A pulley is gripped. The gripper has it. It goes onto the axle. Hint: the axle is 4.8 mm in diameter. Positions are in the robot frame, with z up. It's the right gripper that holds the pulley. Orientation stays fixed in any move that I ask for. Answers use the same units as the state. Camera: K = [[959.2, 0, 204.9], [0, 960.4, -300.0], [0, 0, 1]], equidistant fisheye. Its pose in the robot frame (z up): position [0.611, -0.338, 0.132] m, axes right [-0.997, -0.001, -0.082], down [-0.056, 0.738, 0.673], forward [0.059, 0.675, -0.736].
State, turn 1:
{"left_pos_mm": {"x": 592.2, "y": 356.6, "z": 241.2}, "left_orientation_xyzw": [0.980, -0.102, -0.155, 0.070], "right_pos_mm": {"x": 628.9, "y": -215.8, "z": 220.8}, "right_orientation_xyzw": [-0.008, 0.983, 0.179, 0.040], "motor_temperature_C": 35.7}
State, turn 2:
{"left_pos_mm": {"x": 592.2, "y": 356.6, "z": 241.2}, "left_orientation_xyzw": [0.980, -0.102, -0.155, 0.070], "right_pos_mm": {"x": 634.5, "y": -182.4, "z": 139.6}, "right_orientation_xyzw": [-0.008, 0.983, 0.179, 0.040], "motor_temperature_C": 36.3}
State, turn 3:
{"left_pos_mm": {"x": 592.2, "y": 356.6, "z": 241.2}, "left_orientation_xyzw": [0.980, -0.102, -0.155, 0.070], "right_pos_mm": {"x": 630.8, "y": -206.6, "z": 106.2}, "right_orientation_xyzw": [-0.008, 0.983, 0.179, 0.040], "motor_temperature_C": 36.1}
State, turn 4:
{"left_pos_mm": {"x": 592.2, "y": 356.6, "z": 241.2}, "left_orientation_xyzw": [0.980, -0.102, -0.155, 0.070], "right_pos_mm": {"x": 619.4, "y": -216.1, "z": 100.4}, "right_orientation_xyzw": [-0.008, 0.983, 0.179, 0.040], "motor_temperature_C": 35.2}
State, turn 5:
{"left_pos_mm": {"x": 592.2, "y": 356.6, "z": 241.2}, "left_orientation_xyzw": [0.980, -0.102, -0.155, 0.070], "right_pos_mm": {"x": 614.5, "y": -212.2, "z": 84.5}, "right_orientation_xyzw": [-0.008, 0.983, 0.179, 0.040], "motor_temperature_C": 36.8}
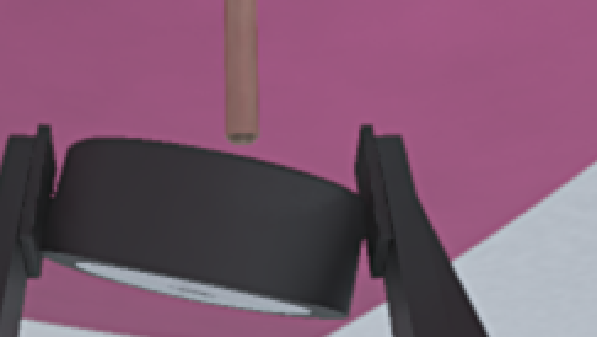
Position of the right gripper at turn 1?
{"x": 628.9, "y": -215.8, "z": 220.8}
